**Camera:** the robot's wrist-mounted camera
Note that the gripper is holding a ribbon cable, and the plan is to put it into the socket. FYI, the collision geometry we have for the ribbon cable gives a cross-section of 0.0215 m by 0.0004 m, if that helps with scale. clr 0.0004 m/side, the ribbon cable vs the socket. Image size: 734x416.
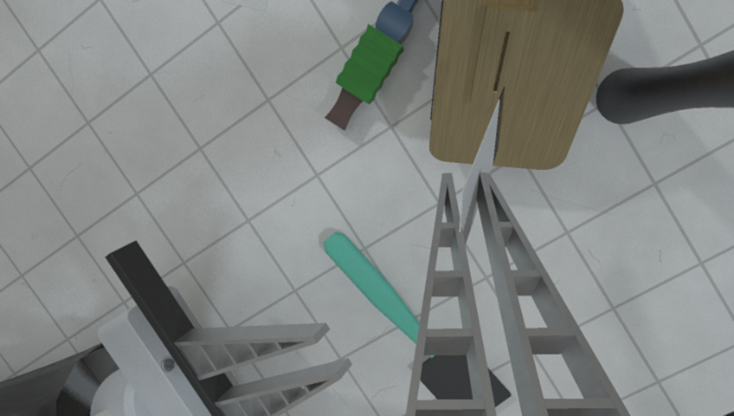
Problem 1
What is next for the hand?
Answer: Tilt the ribbon cable's back end 10° right and 14° away from the camera, pivoting on its tip. Twist it 6° clockwise, as seen from its back end. Shift the ribbon cable 1.4 mm right and 6.6 mm towards the camera. Then slide it straight in.
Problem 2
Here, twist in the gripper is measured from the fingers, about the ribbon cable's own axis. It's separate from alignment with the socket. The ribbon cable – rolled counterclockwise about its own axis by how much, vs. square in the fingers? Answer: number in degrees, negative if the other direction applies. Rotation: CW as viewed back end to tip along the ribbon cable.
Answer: 3
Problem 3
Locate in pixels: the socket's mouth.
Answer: (501, 63)
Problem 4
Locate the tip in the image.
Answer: (500, 119)
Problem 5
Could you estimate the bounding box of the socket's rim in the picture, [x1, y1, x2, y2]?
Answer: [493, 32, 509, 91]
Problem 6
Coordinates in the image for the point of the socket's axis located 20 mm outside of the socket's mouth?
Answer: (503, 98)
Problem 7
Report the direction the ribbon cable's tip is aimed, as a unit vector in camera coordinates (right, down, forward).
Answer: [0.37, -0.57, 0.74]
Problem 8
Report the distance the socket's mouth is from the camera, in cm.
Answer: 17.2 cm
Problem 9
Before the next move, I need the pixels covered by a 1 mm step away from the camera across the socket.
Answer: 2.6
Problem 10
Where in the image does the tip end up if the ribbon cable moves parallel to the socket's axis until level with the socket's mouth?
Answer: (498, 81)
